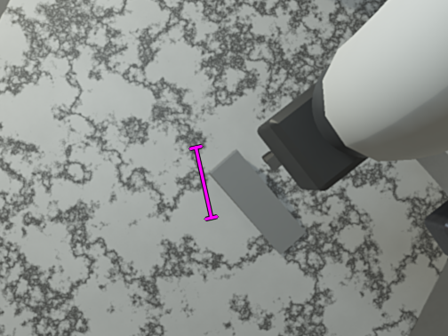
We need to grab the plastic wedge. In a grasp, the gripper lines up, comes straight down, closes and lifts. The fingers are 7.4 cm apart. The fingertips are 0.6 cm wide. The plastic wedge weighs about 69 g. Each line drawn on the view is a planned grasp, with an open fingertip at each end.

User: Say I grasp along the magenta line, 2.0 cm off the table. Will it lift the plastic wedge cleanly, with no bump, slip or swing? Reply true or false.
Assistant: false
